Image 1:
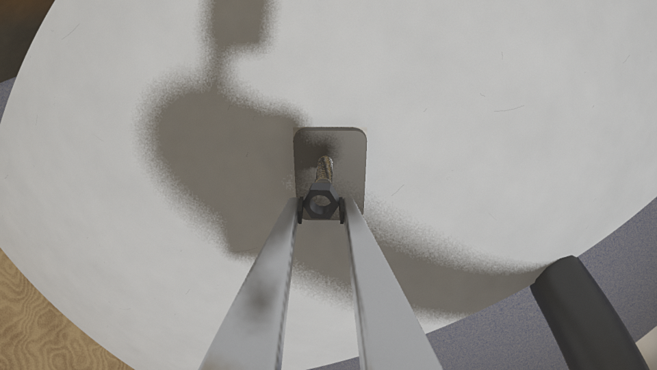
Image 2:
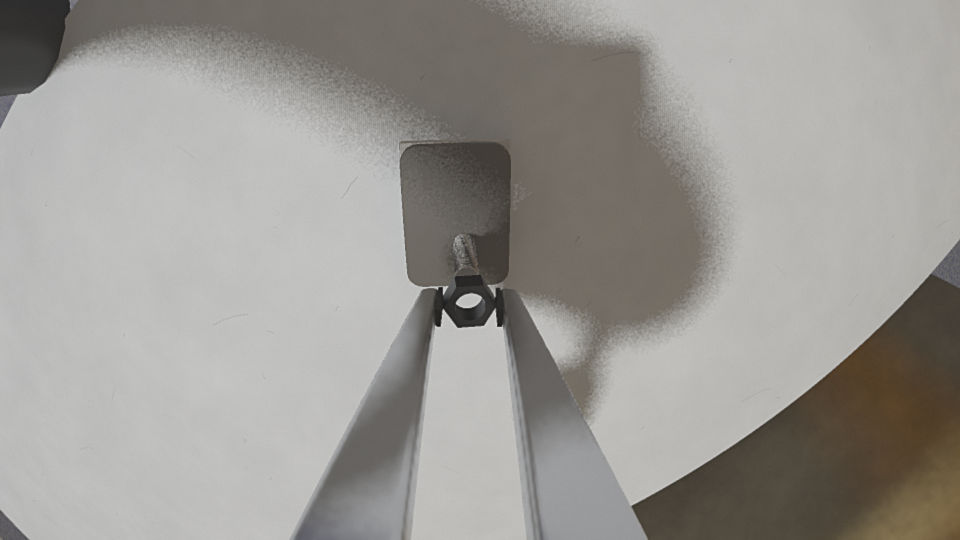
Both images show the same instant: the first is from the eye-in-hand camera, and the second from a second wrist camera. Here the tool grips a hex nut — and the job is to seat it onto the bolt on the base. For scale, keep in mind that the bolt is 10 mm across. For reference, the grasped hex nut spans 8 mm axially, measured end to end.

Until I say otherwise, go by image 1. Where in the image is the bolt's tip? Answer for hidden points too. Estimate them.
(323, 185)

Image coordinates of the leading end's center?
(322, 197)

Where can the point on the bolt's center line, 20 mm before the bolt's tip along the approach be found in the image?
(321, 202)

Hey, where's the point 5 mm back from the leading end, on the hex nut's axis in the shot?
(321, 201)

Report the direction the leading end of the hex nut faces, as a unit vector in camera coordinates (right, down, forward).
[0.10, -0.41, 0.91]

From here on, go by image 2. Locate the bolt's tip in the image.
(466, 278)

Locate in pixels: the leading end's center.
(467, 295)

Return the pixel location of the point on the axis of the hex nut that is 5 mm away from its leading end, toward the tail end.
(469, 302)

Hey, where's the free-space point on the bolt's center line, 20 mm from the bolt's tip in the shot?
(468, 303)

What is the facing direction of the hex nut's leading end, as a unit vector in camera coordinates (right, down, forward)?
[-0.13, -0.43, 0.89]

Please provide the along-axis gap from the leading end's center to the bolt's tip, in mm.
13.8 mm

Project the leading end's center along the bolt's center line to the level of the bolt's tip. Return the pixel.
(466, 278)

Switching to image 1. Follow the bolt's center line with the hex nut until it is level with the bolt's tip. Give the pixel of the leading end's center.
(323, 185)

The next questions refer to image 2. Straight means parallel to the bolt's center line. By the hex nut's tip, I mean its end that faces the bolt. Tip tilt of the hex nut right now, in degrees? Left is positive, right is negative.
+4°

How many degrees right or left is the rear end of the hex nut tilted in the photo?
4° right.

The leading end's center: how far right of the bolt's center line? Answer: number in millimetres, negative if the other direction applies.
0.0
